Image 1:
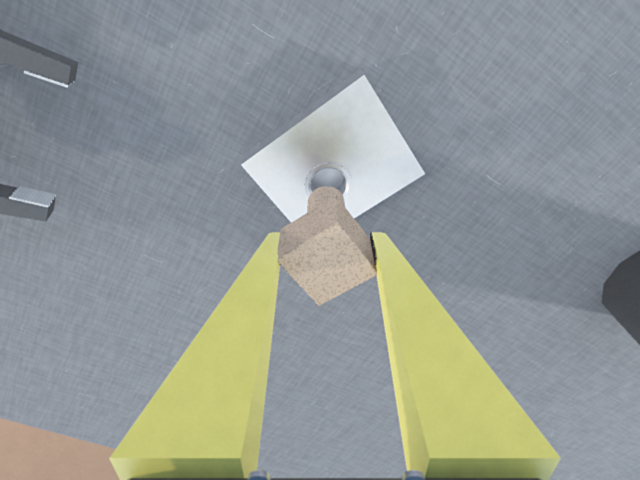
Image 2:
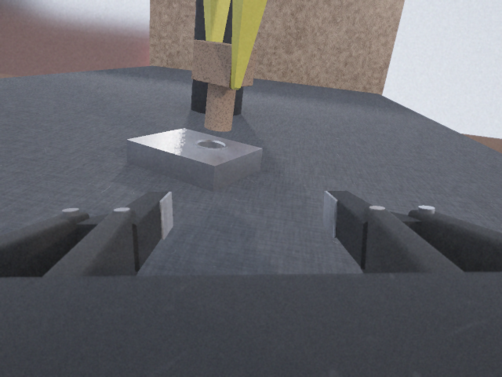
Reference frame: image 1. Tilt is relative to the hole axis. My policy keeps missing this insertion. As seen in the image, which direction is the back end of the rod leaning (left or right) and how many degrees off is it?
Left, 2 degrees
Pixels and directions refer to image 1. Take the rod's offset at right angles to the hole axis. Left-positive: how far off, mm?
2.8 mm
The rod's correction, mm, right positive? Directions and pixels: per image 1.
2.8 mm
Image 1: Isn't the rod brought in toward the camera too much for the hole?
No
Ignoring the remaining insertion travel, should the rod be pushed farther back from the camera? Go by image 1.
No.
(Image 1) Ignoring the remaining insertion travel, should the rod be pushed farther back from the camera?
No.
